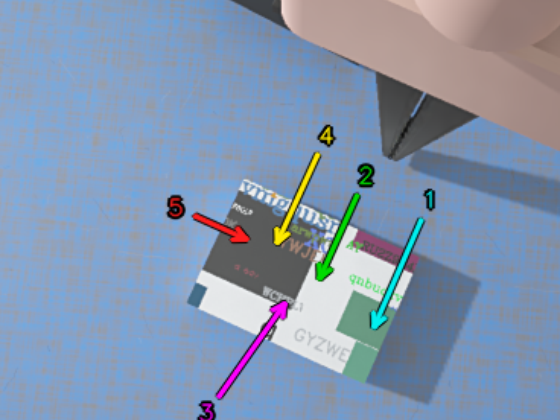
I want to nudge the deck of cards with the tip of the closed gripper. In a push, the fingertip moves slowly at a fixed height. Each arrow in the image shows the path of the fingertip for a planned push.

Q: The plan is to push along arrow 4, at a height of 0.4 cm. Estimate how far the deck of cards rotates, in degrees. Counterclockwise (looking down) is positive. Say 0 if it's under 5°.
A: 17
